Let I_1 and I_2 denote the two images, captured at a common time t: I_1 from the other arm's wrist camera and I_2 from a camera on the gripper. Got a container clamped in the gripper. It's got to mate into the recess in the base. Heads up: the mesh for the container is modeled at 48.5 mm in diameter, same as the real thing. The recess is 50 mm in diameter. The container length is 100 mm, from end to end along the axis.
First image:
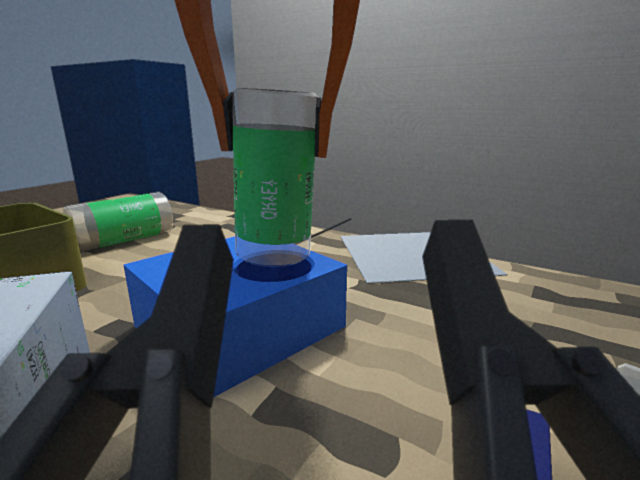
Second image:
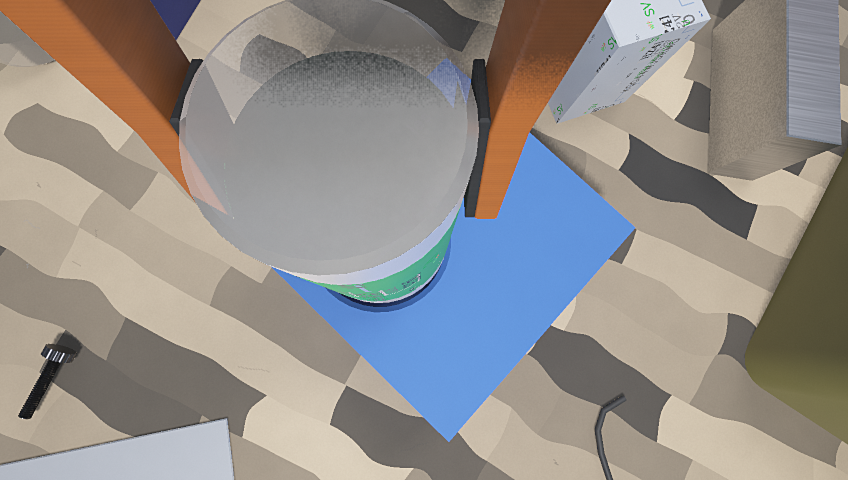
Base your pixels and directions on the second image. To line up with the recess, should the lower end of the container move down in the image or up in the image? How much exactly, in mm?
Down, 0.2 mm
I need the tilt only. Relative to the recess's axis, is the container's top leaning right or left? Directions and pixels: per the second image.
Left
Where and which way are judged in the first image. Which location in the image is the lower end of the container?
(272, 253)
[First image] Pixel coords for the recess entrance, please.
(274, 264)
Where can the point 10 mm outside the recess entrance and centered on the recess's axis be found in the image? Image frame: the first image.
(273, 250)
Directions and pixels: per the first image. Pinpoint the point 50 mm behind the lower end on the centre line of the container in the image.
(274, 177)
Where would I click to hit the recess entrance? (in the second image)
(380, 240)
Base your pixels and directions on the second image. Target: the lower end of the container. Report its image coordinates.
(380, 235)
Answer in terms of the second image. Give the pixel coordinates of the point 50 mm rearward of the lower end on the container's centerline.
(364, 200)
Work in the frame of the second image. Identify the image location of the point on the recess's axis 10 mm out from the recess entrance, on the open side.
(379, 235)
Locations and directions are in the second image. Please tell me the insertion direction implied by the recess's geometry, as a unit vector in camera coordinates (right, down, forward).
[-0.06, 0.18, 0.98]
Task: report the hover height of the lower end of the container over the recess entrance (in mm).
8.1 mm
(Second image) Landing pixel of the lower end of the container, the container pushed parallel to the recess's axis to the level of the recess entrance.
(381, 239)
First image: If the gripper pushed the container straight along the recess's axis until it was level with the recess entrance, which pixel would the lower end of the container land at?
(273, 264)
